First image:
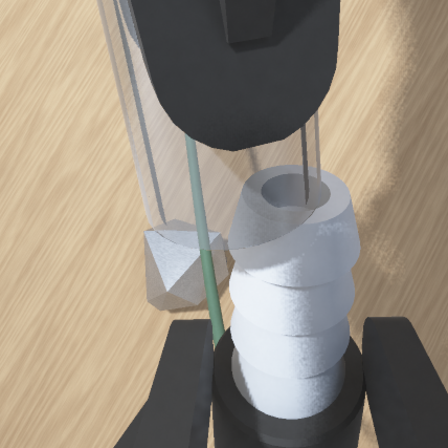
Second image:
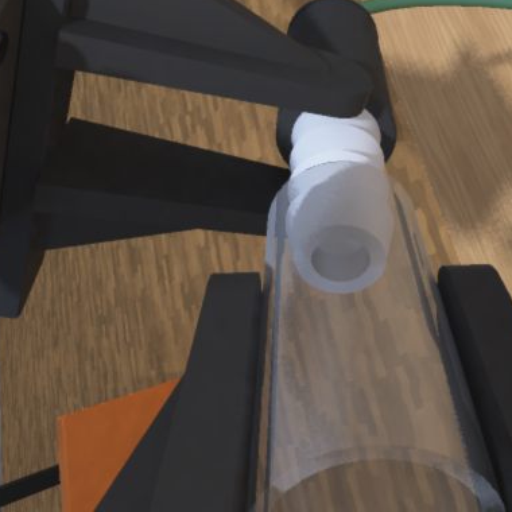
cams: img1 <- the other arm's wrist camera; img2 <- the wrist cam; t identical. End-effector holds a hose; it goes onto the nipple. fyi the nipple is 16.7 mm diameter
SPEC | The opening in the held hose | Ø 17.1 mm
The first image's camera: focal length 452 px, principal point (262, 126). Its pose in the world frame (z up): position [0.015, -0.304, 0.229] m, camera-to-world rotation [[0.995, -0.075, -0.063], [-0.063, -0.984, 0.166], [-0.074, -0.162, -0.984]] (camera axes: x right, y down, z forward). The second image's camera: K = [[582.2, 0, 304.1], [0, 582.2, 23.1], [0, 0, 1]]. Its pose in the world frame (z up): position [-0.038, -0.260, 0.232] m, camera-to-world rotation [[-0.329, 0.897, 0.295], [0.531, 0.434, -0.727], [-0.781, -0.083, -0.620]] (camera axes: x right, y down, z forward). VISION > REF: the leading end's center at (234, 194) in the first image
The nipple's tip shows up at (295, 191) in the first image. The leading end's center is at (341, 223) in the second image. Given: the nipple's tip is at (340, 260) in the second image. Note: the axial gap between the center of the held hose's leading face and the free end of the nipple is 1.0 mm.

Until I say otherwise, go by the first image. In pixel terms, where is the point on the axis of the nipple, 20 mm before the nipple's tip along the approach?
(303, 24)
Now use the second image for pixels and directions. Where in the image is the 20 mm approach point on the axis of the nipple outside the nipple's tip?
(345, 400)
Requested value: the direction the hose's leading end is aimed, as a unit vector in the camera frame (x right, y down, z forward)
[-0.01, -0.32, 0.95]
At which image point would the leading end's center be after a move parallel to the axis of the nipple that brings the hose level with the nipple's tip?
(341, 218)
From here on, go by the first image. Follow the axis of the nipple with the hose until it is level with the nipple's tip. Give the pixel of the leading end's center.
(234, 202)
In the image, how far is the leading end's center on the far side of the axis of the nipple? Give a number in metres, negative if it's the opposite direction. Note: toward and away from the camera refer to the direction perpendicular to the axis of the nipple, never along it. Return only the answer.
-0.0025
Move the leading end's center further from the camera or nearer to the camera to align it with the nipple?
further
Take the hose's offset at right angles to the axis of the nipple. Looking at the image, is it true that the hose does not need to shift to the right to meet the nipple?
No
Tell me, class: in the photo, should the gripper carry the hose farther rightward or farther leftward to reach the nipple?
It should carry it farther rightward.
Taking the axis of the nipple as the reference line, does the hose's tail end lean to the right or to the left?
left
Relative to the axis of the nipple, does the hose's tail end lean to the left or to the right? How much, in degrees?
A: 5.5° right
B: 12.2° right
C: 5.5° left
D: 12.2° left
C
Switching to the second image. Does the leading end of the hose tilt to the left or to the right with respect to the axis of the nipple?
left
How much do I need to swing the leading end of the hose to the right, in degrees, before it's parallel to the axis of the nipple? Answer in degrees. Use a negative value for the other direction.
2.4
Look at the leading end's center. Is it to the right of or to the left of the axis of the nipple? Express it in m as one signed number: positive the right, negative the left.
0.0003
